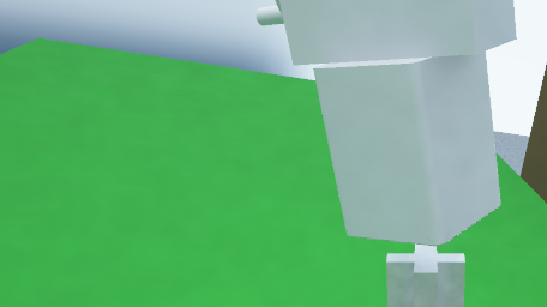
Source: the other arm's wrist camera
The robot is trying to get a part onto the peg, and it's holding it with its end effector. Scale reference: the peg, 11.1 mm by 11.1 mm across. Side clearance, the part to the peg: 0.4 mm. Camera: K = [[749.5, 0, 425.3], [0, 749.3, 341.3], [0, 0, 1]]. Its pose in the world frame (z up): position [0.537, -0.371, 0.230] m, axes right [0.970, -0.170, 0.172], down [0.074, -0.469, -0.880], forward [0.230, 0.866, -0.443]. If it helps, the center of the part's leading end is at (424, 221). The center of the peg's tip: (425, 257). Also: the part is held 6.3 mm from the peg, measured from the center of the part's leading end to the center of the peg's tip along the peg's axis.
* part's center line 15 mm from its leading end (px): (407, 108)
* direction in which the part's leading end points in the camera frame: [0.14, 0.87, 0.46]
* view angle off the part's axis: 71 degrees

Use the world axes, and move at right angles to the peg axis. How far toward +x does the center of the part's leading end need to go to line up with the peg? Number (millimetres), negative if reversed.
1

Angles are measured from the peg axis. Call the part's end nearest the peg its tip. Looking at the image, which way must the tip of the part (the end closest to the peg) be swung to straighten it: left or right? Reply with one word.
left

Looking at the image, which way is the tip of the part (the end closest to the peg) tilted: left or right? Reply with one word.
right

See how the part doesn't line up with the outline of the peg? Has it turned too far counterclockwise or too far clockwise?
clockwise

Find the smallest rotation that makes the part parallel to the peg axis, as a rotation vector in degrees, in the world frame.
[2, 8, 0]

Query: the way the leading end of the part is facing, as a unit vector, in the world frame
[0.31, -0.03, -0.95]

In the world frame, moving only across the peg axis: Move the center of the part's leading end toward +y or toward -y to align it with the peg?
+y

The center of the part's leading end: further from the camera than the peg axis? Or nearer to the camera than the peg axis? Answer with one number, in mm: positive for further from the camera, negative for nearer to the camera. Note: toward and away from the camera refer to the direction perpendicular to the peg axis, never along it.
-3

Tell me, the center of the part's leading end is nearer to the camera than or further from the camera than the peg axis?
nearer
